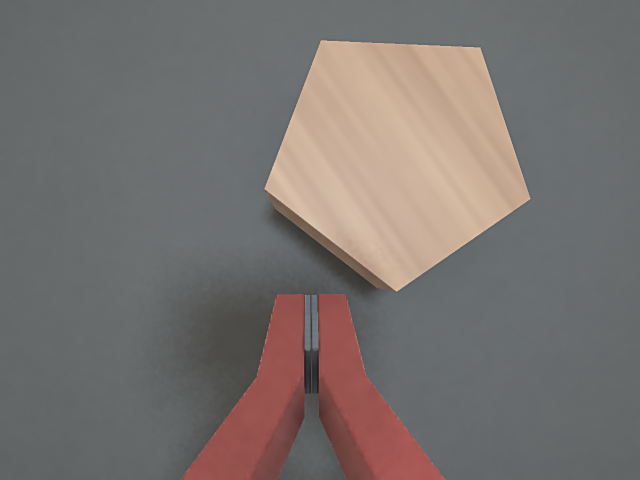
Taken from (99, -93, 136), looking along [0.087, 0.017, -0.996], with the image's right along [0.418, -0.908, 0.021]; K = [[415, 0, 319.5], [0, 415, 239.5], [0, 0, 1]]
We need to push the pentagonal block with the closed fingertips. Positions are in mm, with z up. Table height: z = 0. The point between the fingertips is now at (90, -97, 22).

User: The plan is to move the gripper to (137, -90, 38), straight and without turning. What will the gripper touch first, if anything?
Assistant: The pentagonal block
